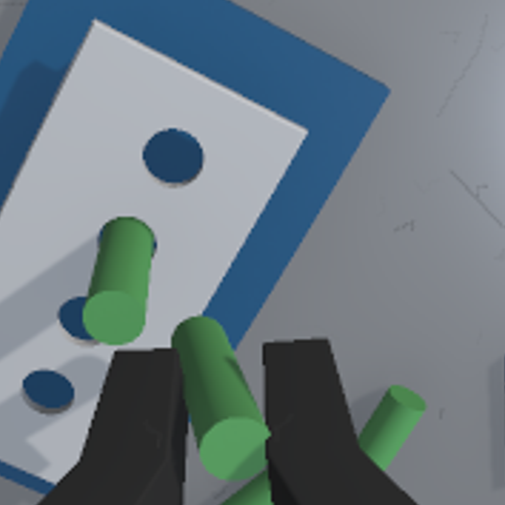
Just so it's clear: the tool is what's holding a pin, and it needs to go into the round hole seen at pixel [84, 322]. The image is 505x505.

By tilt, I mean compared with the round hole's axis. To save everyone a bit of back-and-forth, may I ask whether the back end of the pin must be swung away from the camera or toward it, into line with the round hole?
Away
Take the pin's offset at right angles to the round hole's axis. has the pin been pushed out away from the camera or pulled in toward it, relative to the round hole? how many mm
pulled in toward the camera, 5.8 mm
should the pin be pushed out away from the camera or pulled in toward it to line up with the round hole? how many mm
pushed out away from the camera, 5.8 mm
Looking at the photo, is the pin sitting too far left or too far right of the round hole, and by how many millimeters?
Too far right, 17.0 mm
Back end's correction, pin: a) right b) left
b
